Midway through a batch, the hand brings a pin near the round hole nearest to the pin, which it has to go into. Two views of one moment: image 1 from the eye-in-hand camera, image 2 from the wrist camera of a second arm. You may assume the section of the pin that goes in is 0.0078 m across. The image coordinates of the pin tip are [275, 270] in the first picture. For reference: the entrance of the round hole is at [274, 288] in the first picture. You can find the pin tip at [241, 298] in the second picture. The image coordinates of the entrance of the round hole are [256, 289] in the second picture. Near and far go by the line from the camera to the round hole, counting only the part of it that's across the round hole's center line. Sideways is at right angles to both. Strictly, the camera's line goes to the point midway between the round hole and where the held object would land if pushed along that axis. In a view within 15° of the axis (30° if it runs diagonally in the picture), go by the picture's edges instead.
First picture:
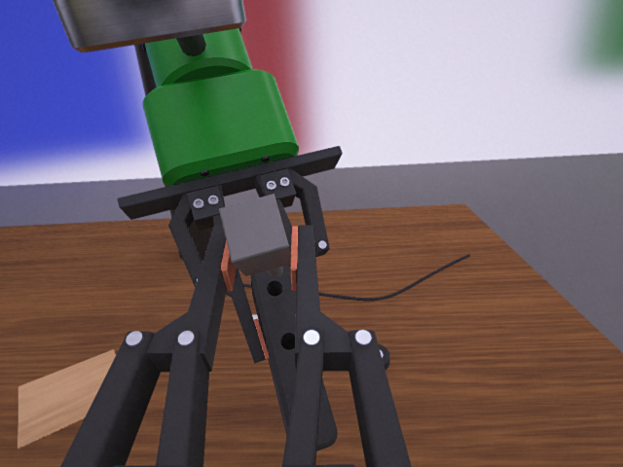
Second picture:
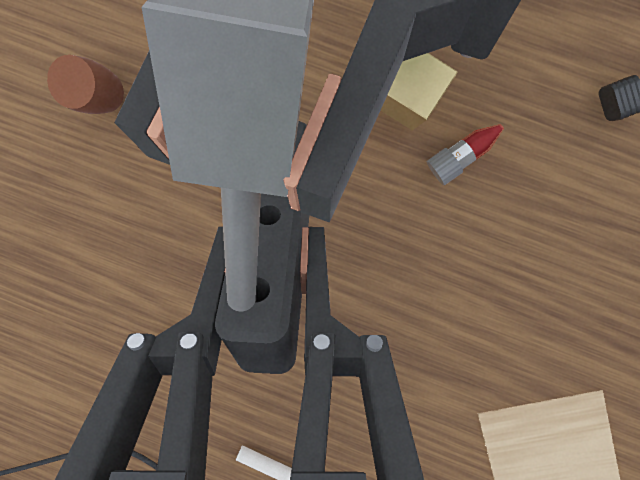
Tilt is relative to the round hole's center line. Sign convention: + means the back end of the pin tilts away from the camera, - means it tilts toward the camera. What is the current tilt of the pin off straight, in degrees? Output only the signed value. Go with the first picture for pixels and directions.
-9
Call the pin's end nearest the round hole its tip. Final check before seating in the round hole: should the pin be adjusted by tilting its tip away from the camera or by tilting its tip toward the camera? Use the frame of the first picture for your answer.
It should be adjusted by tilting its tip 9° toward the camera.
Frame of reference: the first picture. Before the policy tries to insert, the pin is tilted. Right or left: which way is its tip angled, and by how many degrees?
Right, 6 degrees
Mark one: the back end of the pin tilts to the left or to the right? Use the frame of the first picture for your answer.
left
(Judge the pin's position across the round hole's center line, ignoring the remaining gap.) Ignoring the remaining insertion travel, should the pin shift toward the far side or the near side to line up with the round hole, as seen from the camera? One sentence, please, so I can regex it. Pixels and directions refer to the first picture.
It should shift toward the near side.
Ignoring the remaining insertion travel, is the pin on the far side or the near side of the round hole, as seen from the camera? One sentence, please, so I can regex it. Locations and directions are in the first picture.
It is on the far side.
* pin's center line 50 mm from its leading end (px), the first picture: [264, 247]
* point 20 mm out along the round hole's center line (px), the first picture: [275, 276]
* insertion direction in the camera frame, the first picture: [-0.11, 0.41, 0.90]
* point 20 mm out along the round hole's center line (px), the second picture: [245, 256]
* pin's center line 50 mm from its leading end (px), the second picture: [241, 159]
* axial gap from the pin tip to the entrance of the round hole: 8 mm
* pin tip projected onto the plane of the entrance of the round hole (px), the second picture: [246, 310]
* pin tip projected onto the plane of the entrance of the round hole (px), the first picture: [275, 275]
